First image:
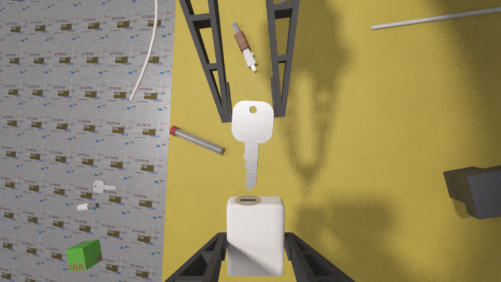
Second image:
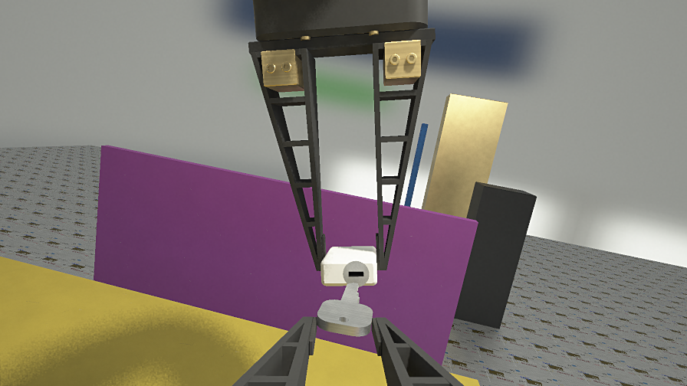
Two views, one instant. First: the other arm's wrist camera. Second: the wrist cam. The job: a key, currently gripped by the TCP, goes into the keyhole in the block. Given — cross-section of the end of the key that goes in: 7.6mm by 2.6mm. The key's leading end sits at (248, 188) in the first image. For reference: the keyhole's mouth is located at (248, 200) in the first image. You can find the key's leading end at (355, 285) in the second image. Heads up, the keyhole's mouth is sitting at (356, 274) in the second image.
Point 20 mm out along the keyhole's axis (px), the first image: (248, 162)
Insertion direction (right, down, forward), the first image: [0.00, 0.99, 0.15]
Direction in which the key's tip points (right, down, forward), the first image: [-0.06, 0.99, 0.10]
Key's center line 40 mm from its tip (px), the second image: (343, 321)
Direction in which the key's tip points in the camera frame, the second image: [0.15, -0.06, 0.99]
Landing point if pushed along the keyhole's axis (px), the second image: (355, 282)
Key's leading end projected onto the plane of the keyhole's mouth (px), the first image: (248, 196)
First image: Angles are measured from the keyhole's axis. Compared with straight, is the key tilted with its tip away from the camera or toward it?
It's tilted with its tip toward the camera.
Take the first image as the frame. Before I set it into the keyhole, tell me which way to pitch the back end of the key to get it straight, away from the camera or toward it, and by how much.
Toward the camera by 3°
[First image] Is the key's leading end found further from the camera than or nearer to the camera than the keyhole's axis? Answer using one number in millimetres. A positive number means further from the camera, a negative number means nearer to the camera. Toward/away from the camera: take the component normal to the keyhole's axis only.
+5
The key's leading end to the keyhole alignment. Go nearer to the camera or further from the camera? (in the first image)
Nearer
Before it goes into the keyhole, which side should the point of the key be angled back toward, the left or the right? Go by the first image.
It should be angled back toward the right.
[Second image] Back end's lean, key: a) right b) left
b
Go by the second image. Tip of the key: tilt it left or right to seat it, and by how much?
Left by 3°
